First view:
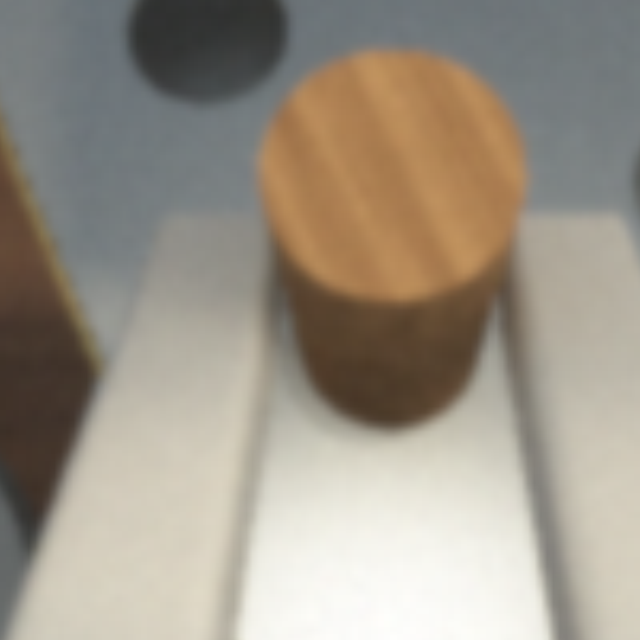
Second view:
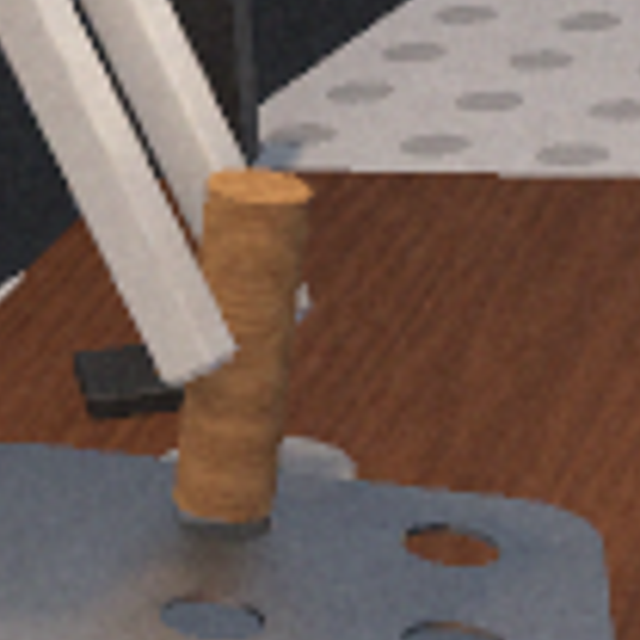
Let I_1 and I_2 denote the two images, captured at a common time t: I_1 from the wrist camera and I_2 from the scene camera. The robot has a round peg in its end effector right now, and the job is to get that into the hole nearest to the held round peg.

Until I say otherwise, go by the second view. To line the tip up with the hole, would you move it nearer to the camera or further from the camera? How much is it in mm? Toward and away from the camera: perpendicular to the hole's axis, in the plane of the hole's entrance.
2.1 mm further
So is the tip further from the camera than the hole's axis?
no
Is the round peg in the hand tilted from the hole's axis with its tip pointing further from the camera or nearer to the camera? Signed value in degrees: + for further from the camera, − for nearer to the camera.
0
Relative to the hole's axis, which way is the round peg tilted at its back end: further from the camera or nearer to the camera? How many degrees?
0°
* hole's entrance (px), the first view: (370, 358)
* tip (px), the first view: (389, 344)
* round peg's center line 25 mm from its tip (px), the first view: (390, 288)
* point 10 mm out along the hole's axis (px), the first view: (369, 339)
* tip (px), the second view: (223, 501)
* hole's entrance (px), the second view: (223, 519)
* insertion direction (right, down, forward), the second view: [-0.12, 0.90, 0.41]
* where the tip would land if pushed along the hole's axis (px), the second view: (221, 523)
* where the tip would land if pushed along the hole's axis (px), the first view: (389, 352)
